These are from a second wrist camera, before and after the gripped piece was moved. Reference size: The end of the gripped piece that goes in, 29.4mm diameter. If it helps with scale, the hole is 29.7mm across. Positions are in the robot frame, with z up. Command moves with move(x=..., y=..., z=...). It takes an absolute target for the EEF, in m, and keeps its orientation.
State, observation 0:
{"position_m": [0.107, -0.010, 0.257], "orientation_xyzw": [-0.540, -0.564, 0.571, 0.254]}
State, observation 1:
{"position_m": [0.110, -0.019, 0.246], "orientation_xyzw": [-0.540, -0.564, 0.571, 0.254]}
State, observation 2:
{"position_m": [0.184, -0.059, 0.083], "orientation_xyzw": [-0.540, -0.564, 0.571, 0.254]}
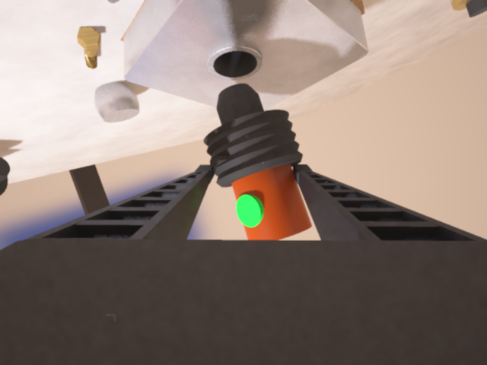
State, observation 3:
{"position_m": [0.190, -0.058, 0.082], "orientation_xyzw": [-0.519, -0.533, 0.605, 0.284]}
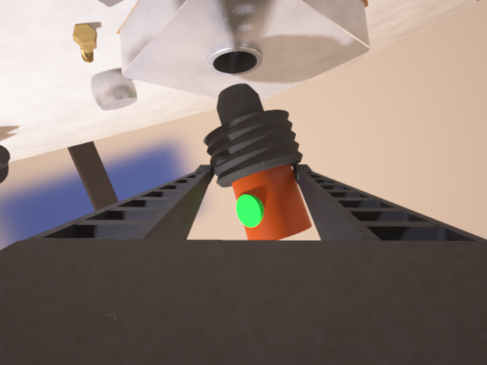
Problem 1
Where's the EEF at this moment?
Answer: [0.190, -0.058, 0.082]
